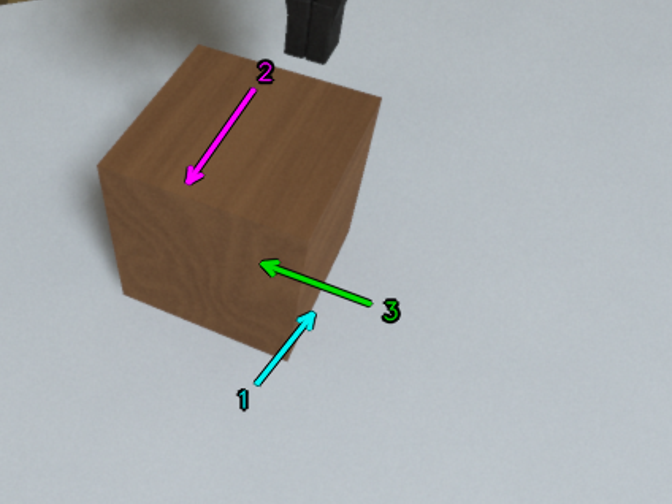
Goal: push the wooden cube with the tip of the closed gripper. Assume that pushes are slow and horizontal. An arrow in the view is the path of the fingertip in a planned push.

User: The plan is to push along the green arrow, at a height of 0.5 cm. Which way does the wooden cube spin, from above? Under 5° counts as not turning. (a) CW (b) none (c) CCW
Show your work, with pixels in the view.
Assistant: The push goes from (369, 303) to (263, 263).
In the view, it goes mostly left.
The center of mass is at (242, 203). Projected to the push's height, it's at (240, 254).
The push's line passes through the center of mass.
Pushing left, through the center of mass, slides it with almost no turn.
Answer: b
